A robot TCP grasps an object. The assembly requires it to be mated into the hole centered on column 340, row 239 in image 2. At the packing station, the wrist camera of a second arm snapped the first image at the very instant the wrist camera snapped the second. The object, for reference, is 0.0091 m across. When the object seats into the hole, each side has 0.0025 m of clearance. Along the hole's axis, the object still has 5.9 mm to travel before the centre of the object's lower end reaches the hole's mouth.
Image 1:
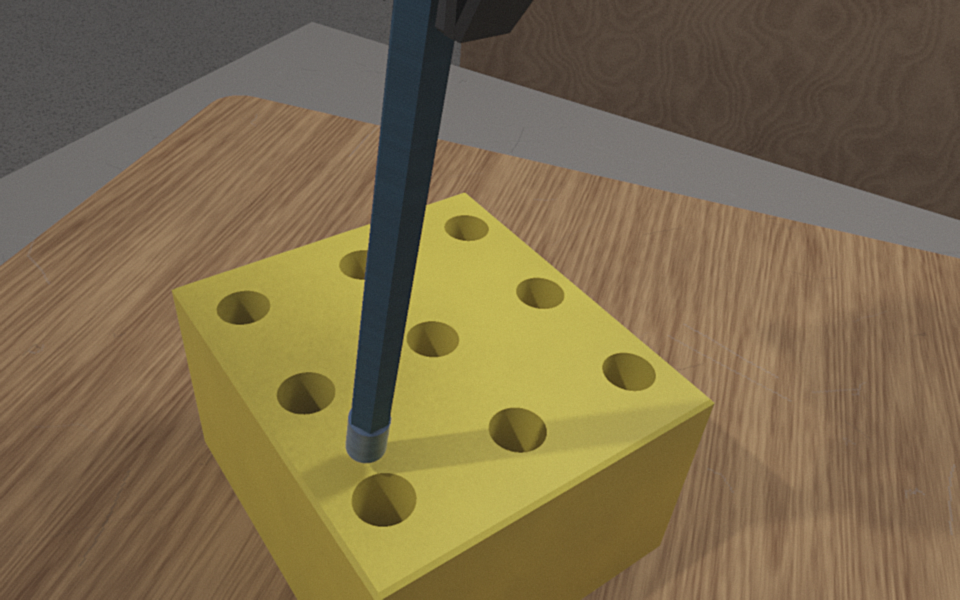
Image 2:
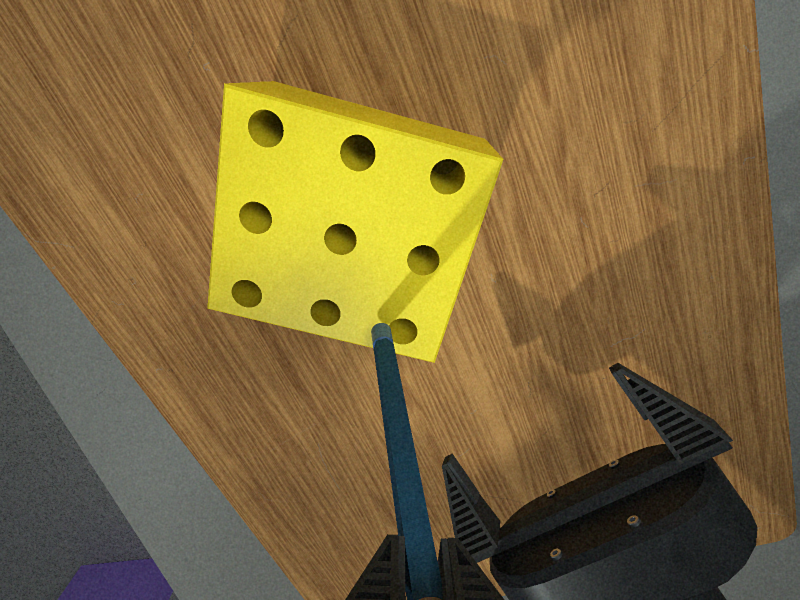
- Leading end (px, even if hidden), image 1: [365, 447]
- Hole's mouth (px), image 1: [432, 338]
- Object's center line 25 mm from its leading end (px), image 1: [374, 383]
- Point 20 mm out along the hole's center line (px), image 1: [435, 280]
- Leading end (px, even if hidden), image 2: [380, 330]
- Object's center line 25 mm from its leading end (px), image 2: [386, 362]
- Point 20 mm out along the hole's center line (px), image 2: [332, 255]
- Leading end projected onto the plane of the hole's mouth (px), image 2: [381, 323]
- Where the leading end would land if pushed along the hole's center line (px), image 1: [366, 464]

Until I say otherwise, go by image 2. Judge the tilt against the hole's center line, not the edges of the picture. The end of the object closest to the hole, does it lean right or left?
It leans left.

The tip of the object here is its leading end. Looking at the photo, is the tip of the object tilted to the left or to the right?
To the left.

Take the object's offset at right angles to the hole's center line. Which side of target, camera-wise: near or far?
Far.

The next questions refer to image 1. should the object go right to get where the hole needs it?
yes

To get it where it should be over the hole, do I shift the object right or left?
right
